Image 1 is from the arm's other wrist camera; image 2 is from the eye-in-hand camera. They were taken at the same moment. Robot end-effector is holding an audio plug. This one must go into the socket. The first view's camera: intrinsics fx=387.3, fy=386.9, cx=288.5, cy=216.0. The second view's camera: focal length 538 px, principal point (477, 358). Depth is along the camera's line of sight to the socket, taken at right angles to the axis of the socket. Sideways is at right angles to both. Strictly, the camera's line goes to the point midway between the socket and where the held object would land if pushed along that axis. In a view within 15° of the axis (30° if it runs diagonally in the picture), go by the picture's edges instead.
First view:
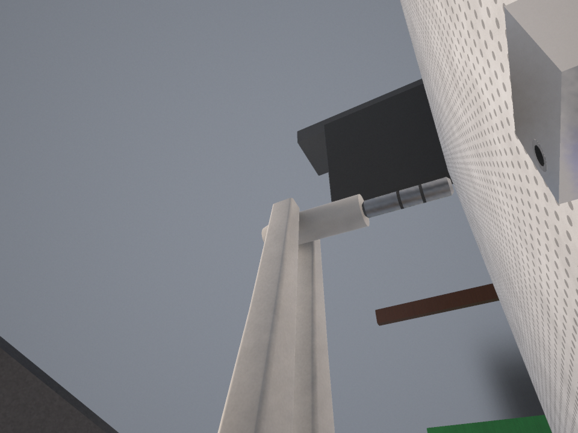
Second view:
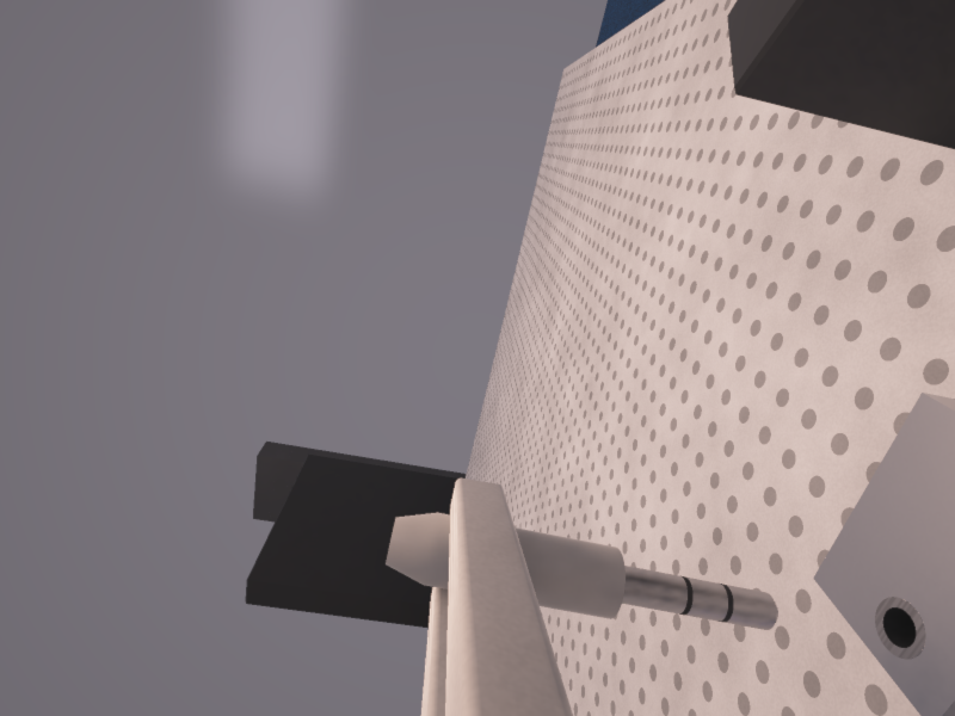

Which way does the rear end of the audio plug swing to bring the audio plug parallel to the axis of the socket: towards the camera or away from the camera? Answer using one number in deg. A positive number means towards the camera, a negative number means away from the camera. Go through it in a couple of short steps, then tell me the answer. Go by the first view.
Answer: If it were straight, the audio plug would be seen about 87° from end-on
It's seen about 88° from end-on
Its rear end leans 88 - 87 = 1° away from the camera, so its tip points towards the camera
Answer: 1
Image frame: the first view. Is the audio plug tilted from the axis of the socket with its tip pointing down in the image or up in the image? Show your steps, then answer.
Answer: Tip at (452, 185)
50 mm back along its center line: (312, 224)
If it were straight, that would be at (313, 229)
The difference has a component of 5.2 px up in the image
At about 2.67 px/mm, that's 5.2 / 2.67 = 1.9 mm
Its rear end leans asin(1.9 / 50) = 2° that way, so its tip points down in the image
Answer: Down
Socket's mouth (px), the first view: (539, 155)
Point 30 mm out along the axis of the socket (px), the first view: (438, 188)
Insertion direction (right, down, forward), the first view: [0.89, -0.30, -0.35]
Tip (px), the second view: (770, 611)
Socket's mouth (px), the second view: (899, 627)
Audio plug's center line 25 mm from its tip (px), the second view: (638, 587)
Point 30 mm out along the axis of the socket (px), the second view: (749, 605)
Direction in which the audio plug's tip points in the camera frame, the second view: [0.98, 0.21, 0.07]
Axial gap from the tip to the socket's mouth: 25.8 mm
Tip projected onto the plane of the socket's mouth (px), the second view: (898, 630)
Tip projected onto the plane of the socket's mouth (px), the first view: (539, 157)
